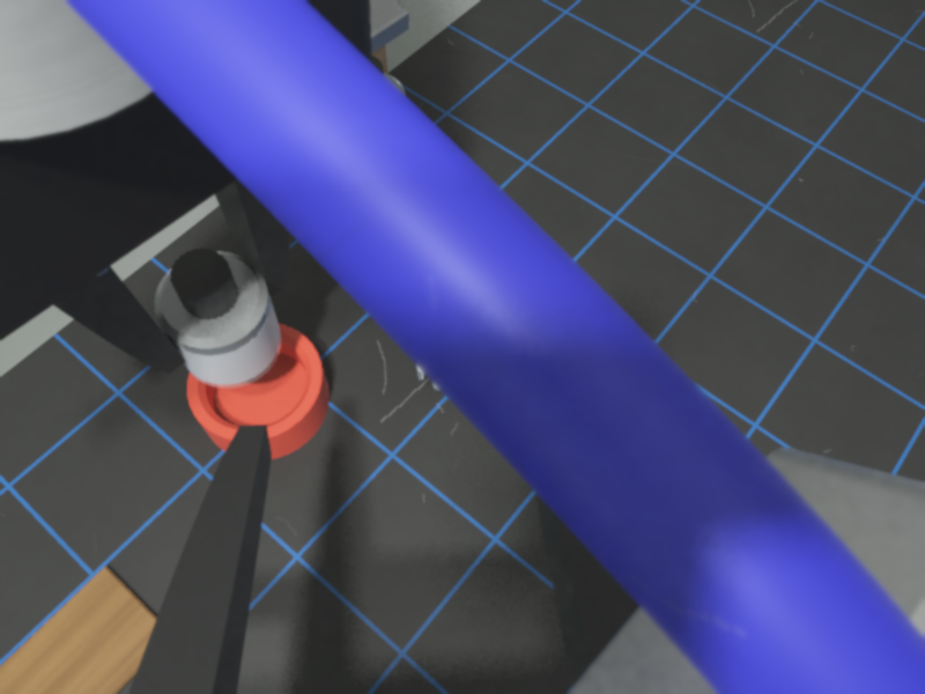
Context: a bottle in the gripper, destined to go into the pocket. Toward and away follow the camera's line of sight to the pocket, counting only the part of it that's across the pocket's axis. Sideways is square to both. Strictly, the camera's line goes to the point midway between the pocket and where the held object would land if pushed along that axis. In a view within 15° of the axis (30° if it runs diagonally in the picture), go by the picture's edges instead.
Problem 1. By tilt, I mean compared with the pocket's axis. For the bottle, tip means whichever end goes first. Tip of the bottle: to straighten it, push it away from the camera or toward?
Toward

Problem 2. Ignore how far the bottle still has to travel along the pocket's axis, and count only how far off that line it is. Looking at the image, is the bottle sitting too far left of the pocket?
Yes

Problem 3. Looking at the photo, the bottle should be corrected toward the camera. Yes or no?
Yes

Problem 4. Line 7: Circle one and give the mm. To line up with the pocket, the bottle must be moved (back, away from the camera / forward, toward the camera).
Forward, toward the camera, 6.3 mm

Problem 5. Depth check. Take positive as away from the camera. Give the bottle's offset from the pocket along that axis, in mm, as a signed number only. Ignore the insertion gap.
+6.3
